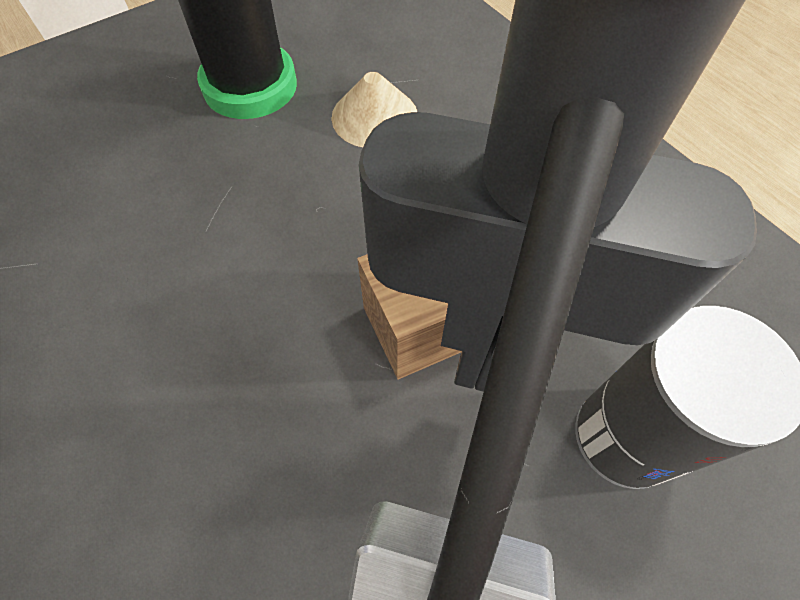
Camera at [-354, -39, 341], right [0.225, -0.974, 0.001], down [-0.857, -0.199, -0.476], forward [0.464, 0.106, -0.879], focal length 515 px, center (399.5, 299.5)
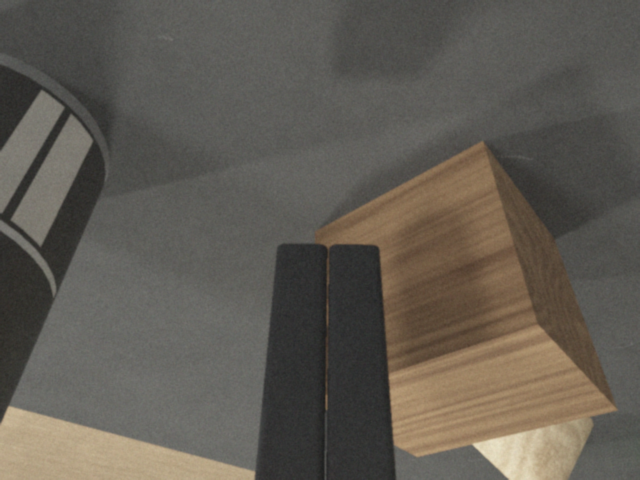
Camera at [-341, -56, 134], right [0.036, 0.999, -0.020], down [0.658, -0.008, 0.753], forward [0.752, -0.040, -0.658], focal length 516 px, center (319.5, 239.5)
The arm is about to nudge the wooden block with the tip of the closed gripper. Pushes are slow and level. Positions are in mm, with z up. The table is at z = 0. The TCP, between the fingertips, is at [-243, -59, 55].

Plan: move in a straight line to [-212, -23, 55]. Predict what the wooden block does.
It slides, and turns clockwise by about 20° (seen from above).

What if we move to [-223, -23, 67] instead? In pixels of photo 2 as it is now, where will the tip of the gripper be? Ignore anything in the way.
[469, 343]

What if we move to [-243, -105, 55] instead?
[143, 262]

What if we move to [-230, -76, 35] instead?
[273, 234]

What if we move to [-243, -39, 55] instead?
[413, 261]

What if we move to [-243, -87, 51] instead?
[218, 248]

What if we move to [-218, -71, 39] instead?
[290, 272]

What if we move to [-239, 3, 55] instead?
[582, 270]
